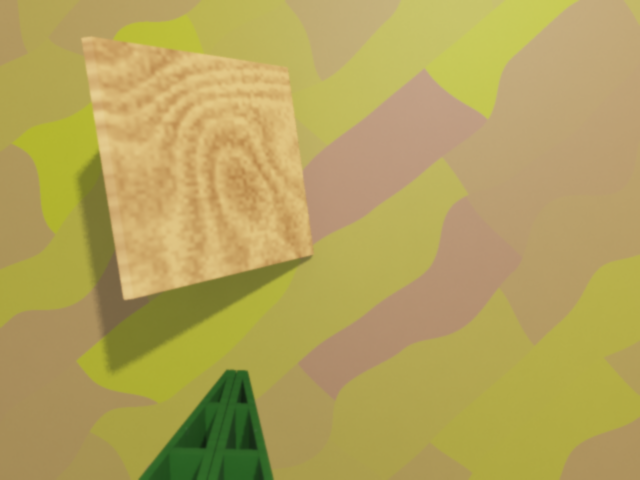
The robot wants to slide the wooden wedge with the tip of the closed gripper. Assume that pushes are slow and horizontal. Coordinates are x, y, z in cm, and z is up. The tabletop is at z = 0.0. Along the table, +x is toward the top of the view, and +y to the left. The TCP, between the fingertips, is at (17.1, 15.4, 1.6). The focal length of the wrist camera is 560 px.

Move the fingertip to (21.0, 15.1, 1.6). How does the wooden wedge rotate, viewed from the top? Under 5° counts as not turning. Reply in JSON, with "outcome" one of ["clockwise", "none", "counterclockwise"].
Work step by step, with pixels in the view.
The push goes from (237, 396) to (249, 250).
In the view, it goes mostly up.
The center of mass is at (202, 171).
The push's line passes right of the center of mass.
Pushing up, right of the center of mass, turns it counterclockwise.
Answer: {"outcome": "counterclockwise"}

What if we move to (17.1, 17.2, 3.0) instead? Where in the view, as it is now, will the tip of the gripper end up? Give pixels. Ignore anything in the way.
(153, 417)
